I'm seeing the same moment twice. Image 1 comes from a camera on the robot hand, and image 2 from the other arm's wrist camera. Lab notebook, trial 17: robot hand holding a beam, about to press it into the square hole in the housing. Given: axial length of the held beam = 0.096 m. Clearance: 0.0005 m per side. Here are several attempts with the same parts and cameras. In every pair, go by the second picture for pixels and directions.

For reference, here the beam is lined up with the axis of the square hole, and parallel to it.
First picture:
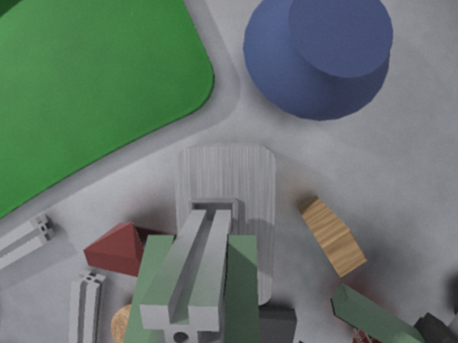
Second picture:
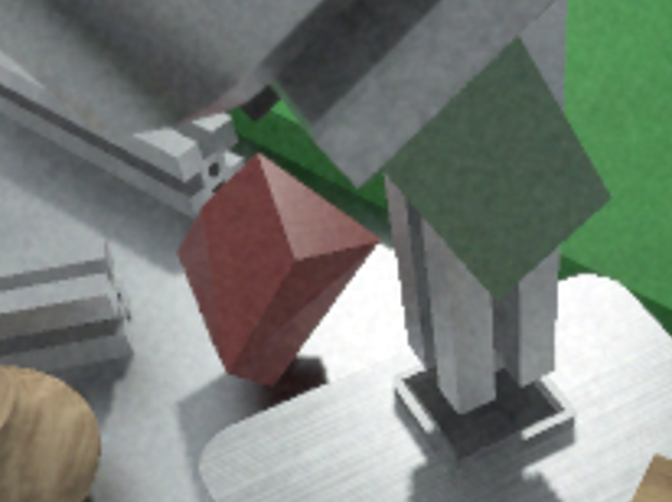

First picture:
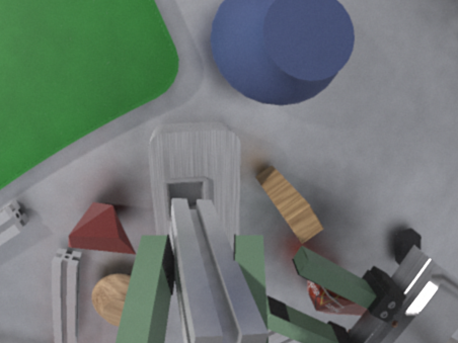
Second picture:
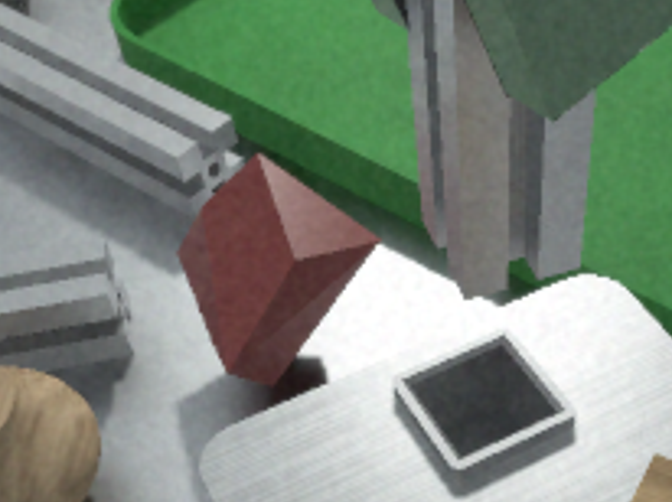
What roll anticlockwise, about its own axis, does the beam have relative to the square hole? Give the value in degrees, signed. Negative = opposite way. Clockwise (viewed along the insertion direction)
-8
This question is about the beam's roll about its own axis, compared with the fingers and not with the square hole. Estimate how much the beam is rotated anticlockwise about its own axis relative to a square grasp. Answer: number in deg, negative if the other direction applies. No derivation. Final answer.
-9
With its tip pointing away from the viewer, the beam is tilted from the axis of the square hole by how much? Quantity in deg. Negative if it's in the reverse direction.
2

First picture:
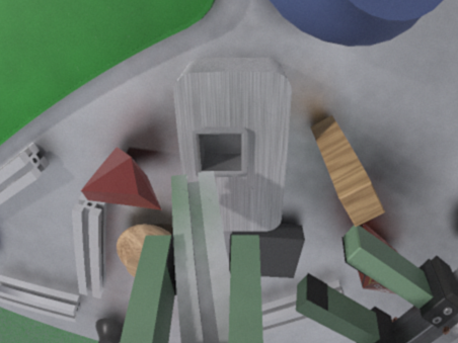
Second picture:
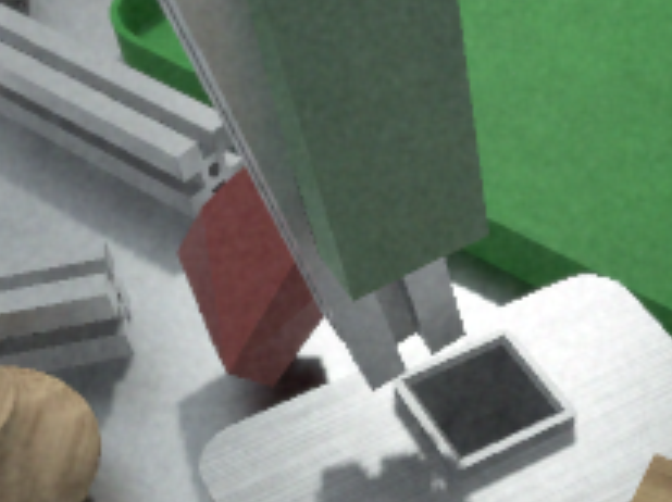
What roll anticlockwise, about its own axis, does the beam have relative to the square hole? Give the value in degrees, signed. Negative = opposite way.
0
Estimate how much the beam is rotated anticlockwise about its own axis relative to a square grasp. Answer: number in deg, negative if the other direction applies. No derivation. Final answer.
-1
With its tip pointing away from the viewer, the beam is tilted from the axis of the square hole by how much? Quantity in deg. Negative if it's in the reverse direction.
14
